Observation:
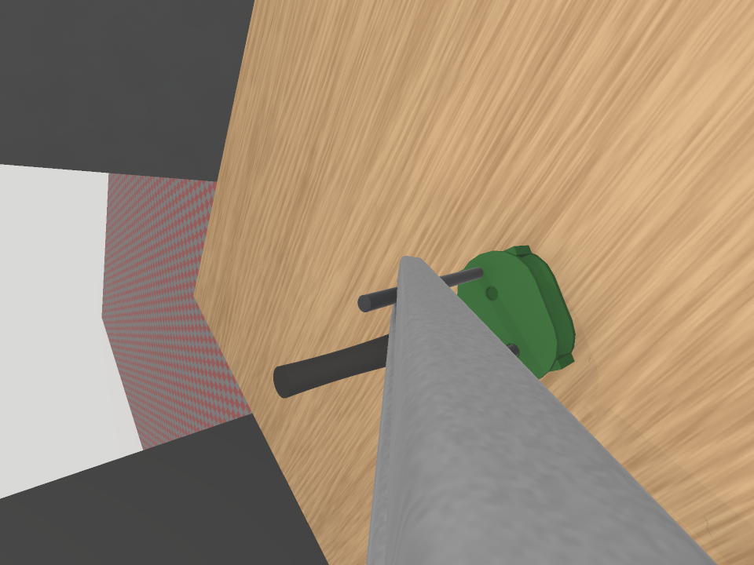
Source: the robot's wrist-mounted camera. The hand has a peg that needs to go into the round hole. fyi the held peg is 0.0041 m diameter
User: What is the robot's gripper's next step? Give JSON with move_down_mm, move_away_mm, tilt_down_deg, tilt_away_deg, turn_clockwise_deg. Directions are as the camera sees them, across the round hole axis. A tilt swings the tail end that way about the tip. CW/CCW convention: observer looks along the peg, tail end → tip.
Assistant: {"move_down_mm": 7.8, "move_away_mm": -3.0, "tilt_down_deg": -4, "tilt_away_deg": 7, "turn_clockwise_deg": 0}
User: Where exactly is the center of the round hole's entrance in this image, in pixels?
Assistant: (490, 293)
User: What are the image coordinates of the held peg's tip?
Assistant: (478, 272)
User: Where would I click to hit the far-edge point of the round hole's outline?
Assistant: (485, 294)
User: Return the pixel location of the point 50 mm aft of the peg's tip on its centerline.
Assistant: (394, 295)
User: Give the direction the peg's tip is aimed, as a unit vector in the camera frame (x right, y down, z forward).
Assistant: [0.62, -0.13, 0.77]
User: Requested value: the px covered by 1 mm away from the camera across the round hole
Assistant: 2.6
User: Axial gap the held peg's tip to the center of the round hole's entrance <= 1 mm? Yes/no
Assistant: yes
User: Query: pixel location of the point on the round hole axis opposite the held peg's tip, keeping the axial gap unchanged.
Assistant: (490, 293)
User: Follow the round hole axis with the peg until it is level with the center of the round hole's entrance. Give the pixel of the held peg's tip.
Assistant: (479, 272)
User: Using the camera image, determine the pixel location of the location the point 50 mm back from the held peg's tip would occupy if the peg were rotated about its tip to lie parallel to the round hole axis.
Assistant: (374, 287)
